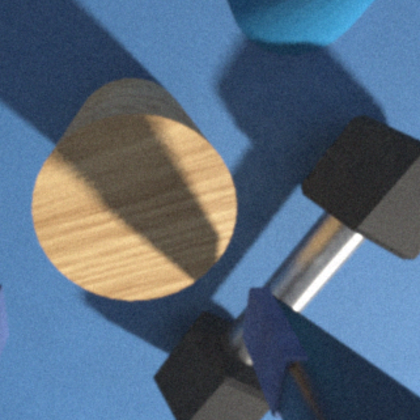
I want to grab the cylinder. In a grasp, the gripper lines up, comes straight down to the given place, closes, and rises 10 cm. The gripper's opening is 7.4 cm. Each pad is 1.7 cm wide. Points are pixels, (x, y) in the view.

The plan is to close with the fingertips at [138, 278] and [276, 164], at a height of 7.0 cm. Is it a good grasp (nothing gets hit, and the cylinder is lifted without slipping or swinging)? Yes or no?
No
